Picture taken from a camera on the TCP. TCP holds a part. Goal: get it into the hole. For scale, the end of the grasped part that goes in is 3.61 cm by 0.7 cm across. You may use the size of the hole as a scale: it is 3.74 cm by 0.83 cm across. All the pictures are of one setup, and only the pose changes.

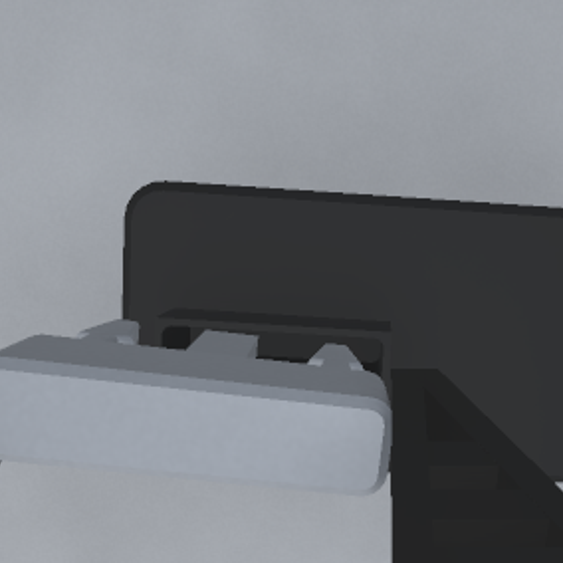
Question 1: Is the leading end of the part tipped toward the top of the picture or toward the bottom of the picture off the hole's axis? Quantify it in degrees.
up, 0.9 deg
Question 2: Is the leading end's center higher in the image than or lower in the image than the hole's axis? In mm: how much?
higher, 4.1 mm
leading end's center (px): (230, 357)

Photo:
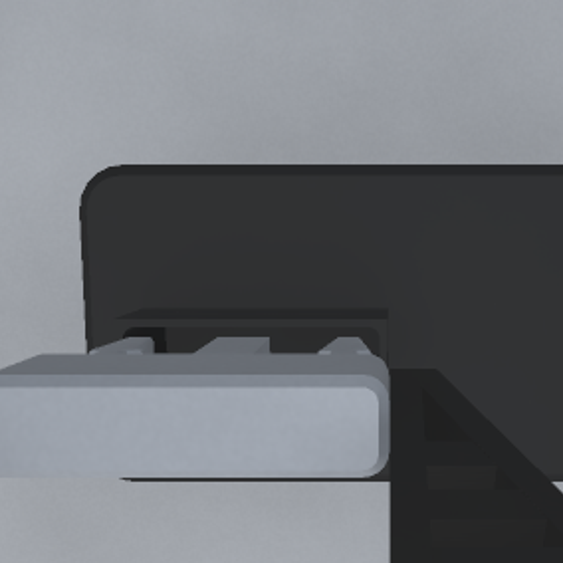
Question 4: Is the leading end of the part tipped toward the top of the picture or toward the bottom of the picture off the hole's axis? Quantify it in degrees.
0.0 deg
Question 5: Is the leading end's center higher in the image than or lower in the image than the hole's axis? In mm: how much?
0.0 mm
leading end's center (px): (244, 361)
